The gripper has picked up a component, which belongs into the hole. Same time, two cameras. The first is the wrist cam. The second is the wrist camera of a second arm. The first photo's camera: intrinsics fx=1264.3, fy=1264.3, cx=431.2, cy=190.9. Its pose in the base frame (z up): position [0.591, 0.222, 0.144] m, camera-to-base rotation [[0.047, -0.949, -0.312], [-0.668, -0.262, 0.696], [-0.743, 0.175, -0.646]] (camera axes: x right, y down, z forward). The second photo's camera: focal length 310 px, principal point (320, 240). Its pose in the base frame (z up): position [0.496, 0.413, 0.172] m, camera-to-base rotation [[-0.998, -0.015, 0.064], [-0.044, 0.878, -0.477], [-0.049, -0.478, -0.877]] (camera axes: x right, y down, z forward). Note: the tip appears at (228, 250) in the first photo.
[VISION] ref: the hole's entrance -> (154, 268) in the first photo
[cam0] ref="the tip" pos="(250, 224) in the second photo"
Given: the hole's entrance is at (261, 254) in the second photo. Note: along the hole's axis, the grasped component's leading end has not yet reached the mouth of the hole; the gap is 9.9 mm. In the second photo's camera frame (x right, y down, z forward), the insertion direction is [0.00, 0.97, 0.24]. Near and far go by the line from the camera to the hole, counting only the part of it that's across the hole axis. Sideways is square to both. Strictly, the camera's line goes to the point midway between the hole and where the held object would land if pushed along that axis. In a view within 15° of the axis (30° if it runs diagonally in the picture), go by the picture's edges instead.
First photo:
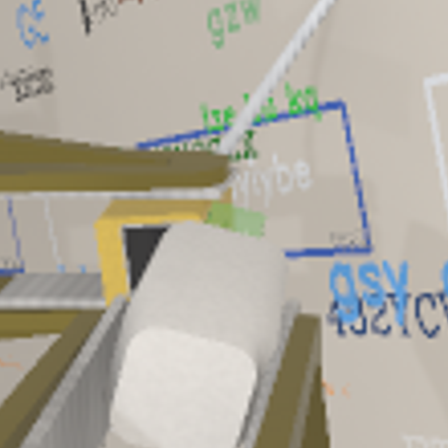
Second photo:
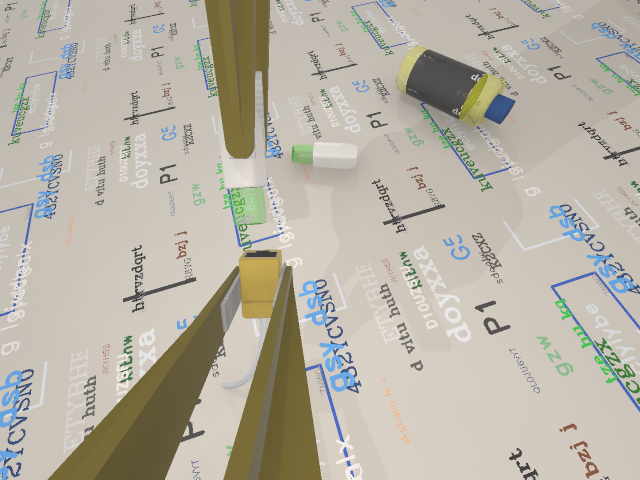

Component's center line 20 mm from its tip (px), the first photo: (211, 302)
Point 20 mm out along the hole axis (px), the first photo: (118, 330)
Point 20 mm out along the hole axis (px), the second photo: (258, 203)
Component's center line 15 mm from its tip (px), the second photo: (246, 187)
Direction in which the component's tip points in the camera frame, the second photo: [0.07, 0.98, 0.16]
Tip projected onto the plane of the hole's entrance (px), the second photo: (252, 246)
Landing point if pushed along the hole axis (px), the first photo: (240, 223)

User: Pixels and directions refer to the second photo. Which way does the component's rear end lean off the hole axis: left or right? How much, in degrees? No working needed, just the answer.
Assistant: 3° left

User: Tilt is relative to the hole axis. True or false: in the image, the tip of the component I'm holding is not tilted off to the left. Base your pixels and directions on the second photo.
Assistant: True

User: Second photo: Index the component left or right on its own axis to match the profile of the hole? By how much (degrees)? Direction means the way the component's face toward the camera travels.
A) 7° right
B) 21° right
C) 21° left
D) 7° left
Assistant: B

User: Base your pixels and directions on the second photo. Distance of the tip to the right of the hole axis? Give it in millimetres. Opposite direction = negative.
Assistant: -3.5

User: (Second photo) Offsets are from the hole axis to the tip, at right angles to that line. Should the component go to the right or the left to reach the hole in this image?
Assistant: The right

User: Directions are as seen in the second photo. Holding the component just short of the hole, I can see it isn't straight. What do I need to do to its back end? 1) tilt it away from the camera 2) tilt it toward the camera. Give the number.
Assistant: 2

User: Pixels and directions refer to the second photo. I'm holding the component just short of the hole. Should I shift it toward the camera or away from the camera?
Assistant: I should shift it toward the camera.

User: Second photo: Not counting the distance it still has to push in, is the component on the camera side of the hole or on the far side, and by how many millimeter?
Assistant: On the far side, 12.9 mm.
